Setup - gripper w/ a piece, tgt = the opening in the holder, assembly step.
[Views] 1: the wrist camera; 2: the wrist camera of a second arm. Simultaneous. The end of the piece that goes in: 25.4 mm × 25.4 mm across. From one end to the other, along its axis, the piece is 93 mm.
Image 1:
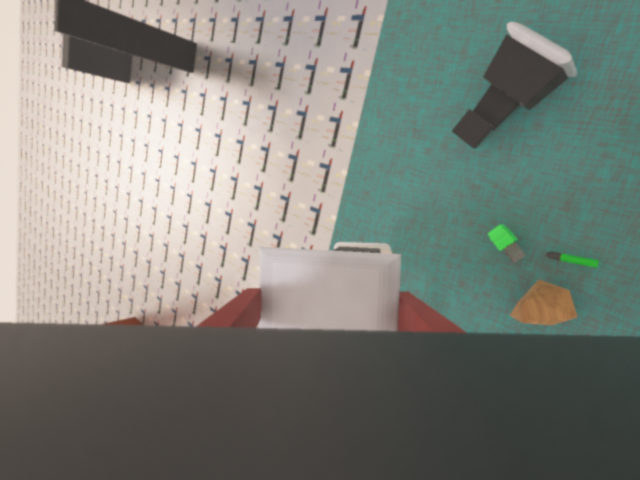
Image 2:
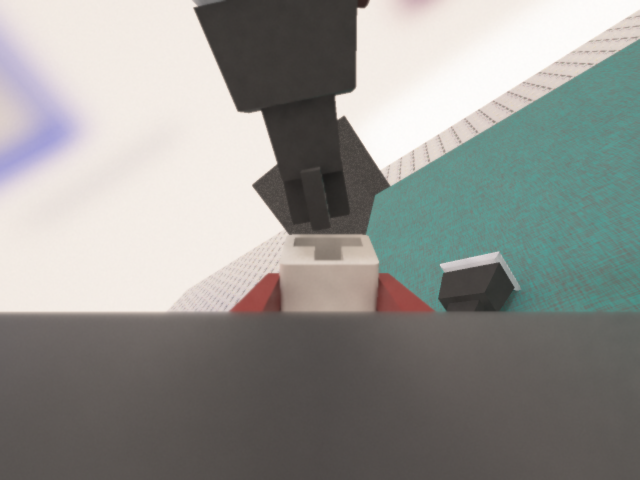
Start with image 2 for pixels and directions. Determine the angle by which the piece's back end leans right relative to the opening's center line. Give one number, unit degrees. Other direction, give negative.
-11
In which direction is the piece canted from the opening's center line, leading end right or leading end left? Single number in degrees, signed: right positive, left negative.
11
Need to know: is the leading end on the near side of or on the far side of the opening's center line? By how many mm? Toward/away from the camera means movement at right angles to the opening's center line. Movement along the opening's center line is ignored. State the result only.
8.1 mm to the far side
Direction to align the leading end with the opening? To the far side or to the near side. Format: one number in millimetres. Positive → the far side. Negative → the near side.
-8.1
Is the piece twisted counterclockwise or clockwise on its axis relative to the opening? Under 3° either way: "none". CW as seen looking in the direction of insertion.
none
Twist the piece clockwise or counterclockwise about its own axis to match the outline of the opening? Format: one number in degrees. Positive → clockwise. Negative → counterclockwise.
0
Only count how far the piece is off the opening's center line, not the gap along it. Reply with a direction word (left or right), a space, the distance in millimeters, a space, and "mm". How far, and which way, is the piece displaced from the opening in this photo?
left 2.8 mm
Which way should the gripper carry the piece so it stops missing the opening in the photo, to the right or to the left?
It should carry it to the right.
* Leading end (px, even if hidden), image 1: (359, 267)
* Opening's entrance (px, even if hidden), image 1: (362, 277)
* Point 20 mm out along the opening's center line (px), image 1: (364, 284)
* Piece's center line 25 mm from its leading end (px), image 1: (352, 274)
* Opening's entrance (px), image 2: (328, 247)
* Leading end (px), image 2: (321, 221)
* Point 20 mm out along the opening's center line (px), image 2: (328, 199)
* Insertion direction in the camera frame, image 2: [0.00, 0.95, 0.31]
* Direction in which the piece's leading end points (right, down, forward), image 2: [0.19, 0.94, 0.29]
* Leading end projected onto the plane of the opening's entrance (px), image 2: (321, 241)
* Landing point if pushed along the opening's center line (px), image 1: (359, 264)
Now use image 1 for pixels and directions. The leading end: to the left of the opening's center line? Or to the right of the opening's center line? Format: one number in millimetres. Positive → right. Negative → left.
-2.6
